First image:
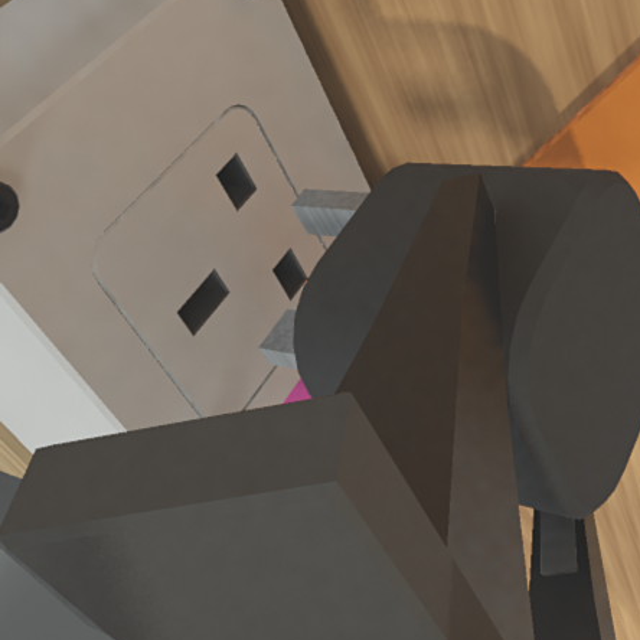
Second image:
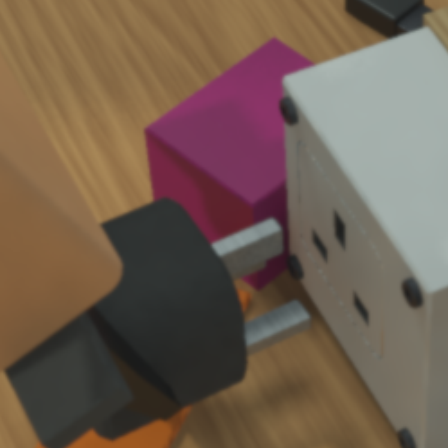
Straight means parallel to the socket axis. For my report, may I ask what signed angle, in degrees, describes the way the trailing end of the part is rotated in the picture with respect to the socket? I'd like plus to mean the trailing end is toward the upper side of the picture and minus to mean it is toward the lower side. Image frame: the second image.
-2.6°
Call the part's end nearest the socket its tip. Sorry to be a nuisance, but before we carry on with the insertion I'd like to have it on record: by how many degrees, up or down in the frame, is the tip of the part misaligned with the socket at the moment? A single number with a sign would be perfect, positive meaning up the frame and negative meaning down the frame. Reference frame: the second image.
+2.6°
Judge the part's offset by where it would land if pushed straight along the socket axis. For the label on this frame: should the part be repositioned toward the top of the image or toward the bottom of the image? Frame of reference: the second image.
Bottom
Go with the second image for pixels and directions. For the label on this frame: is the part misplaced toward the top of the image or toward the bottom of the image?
Top
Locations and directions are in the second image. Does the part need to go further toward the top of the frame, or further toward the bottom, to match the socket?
Further toward the bottom
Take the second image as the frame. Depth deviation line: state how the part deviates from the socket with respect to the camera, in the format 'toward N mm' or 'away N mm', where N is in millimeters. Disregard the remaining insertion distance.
away 2 mm
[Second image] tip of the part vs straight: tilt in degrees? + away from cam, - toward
+2.4°
